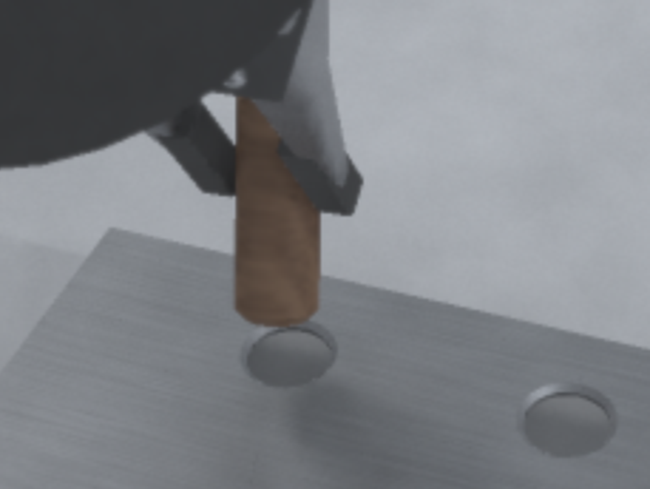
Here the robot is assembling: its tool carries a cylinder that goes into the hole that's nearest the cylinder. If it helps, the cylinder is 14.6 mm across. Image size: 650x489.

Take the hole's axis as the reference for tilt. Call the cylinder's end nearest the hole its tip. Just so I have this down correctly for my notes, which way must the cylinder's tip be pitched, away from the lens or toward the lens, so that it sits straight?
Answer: Away
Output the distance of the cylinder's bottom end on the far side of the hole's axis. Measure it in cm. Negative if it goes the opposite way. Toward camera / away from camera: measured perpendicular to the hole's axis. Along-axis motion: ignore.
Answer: -0.40
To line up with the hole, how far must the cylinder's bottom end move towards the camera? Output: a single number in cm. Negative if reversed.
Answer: -0.40
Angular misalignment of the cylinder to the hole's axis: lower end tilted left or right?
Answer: Left
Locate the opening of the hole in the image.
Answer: (288, 352)
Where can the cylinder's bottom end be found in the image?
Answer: (276, 318)
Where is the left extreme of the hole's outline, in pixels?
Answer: (246, 358)
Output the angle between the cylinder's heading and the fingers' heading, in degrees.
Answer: 56°
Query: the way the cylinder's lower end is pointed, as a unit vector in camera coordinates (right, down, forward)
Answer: [-0.03, 0.99, 0.17]
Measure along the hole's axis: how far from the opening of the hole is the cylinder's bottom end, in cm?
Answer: 1.24 cm
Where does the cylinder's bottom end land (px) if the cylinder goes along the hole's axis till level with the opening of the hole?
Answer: (282, 369)
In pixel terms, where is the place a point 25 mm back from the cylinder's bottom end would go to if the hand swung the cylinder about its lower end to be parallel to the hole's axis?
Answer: (263, 206)
